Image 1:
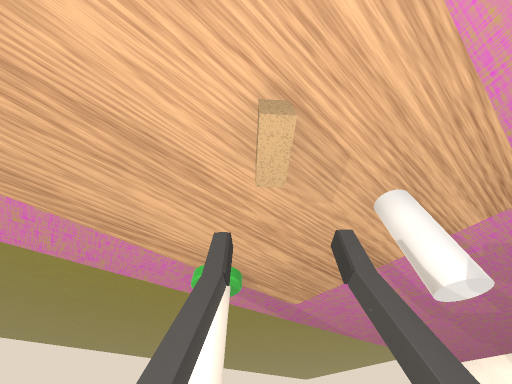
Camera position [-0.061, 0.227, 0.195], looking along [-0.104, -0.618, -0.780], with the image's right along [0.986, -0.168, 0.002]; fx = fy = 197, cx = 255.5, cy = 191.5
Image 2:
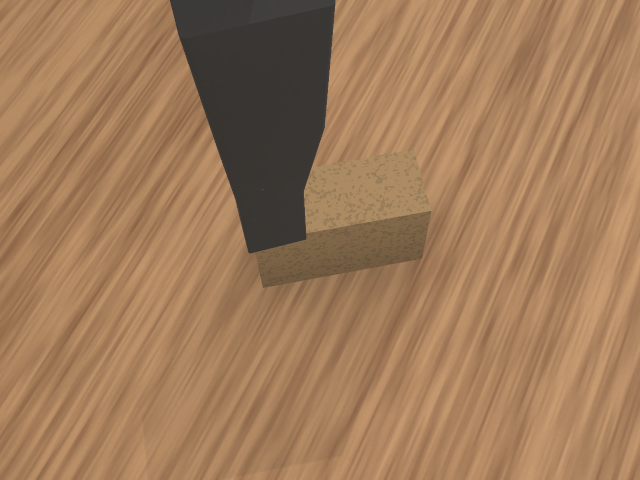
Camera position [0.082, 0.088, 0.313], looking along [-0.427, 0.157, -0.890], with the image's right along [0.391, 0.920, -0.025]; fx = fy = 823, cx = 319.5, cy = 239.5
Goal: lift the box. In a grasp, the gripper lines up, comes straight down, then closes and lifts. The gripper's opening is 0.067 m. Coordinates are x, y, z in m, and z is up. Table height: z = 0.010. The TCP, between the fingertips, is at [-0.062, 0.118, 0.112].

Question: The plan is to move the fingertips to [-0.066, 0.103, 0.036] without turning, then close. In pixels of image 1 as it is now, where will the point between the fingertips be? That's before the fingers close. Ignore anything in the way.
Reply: [271, 187]

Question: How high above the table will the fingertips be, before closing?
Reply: 0.026 m

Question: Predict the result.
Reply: The fingers miss it, and close on air.

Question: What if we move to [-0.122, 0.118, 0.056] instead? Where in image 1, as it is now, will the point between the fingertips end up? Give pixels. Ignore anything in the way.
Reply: [210, 196]

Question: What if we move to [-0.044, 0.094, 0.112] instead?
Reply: [308, 257]

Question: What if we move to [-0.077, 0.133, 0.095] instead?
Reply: [255, 207]

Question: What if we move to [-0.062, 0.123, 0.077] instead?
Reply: [277, 199]
